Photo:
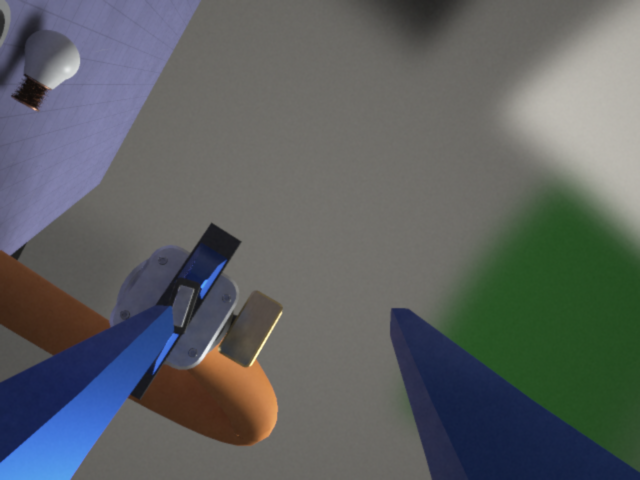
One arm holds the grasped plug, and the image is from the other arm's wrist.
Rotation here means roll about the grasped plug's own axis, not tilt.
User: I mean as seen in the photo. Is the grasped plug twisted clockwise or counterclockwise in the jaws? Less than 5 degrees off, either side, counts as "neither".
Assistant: counterclockwise
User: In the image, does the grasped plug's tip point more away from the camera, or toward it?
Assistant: toward
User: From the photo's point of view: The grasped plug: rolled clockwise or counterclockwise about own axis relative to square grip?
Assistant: counterclockwise
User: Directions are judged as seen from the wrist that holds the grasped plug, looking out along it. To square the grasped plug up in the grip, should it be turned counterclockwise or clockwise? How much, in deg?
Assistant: 15 degrees counterclockwise
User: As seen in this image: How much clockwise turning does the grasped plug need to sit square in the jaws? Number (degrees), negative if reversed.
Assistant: 15
